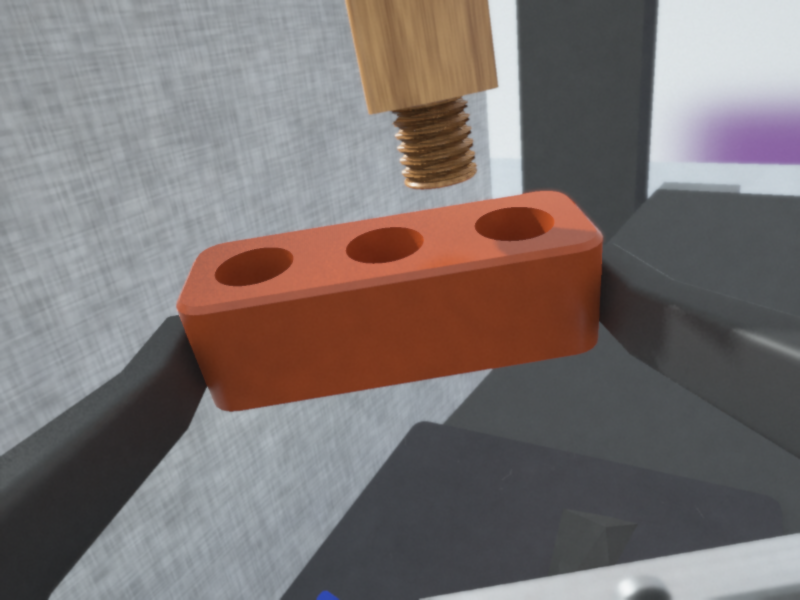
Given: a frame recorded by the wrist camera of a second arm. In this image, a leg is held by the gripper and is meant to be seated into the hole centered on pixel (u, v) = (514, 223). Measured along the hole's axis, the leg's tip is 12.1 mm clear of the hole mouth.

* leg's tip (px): (441, 178)
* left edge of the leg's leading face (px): (407, 184)
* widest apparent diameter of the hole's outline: 80 px
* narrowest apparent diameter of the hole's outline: 34 px
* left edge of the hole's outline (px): (474, 226)
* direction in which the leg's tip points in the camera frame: [0.19, 0.89, 0.42]
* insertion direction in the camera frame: [0.13, 0.84, 0.53]
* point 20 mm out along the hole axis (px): (510, 132)
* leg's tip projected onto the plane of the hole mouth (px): (446, 231)
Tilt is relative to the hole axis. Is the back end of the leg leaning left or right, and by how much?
Left, 4°
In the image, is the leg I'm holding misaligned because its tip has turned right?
Yes
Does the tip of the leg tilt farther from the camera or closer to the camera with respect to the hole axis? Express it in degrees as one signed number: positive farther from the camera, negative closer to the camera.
-6
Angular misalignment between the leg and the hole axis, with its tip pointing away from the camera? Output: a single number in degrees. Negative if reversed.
-6
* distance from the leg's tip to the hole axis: 14.8 mm
